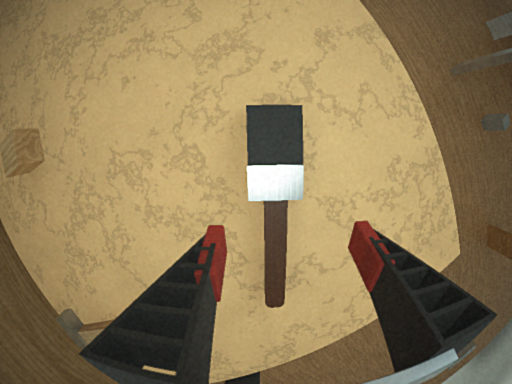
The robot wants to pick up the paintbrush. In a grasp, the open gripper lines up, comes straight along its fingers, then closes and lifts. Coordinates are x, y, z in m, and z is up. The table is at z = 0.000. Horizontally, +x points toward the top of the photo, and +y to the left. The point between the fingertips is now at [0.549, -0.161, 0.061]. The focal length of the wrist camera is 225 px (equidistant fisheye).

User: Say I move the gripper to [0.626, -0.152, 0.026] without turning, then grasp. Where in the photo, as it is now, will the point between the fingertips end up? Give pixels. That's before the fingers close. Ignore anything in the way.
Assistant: [272, 105]

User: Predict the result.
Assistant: The fingers miss it, and close on air.
